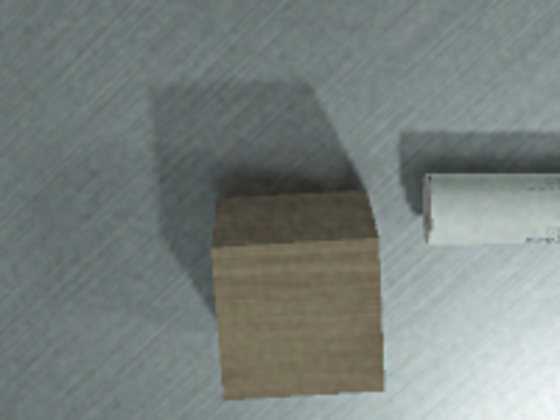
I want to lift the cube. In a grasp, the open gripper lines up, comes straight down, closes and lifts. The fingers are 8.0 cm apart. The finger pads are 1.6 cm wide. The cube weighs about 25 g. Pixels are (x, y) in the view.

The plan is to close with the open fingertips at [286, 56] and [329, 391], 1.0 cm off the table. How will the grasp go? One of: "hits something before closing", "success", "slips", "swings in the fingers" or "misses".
success
